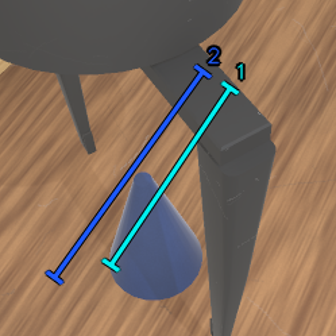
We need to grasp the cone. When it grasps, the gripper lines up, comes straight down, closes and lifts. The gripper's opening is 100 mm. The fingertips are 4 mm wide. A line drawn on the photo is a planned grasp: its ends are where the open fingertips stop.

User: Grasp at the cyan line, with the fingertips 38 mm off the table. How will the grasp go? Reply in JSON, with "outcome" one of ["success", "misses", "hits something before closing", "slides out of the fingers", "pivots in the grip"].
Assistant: {"outcome": "success"}
